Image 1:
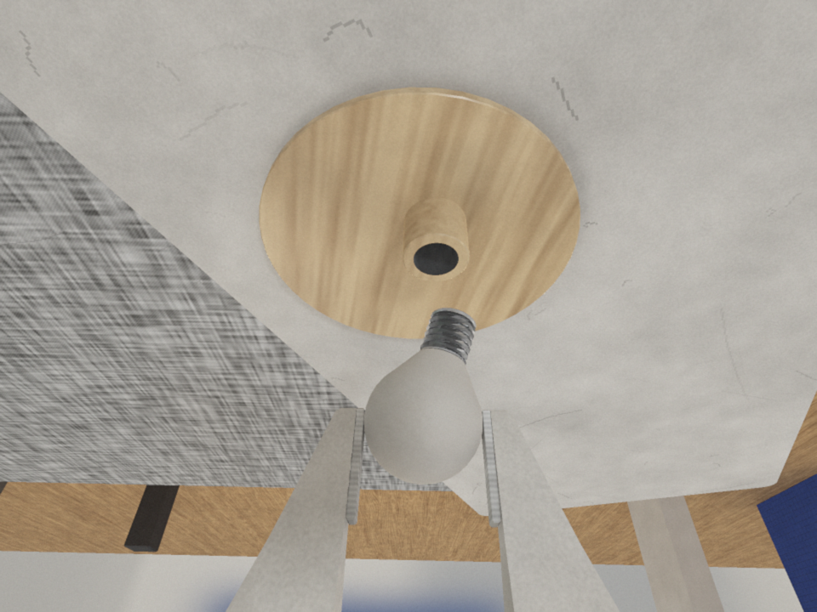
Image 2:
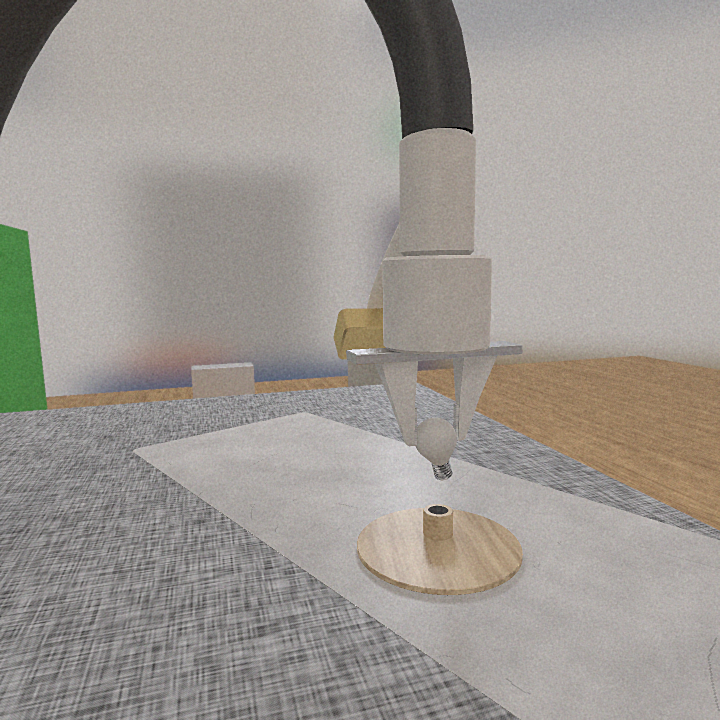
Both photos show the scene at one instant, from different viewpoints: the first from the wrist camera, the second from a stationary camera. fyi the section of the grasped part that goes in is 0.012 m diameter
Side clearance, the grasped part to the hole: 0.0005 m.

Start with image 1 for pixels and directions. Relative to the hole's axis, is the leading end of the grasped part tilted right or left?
right
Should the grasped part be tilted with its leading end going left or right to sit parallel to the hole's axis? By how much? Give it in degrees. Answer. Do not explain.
17 degrees left
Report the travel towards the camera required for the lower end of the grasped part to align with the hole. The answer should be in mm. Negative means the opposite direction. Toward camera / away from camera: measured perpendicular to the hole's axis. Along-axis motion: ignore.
-0.6
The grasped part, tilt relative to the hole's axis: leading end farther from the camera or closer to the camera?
closer
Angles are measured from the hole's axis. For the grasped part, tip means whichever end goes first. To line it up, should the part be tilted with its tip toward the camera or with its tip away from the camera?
Tilt it 7° with its tip away from the camera.
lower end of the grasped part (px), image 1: (453, 320)
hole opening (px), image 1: (435, 259)
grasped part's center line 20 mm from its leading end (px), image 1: (432, 391)
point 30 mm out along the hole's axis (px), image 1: (438, 345)
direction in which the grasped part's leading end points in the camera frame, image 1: [0.30, -0.82, 0.49]
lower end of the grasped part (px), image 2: (443, 475)
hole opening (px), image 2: (438, 510)
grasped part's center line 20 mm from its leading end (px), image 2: (437, 448)
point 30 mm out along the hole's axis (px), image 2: (438, 465)
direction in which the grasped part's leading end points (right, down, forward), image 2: [0.25, 0.90, 0.36]
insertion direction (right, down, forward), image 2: [0.02, 0.99, 0.16]
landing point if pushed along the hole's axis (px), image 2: (443, 508)
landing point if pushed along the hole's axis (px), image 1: (450, 257)
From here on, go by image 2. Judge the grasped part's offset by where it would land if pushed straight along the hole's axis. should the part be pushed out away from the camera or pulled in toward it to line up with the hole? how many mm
pulled in toward the camera, 2.6 mm
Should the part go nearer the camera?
Yes
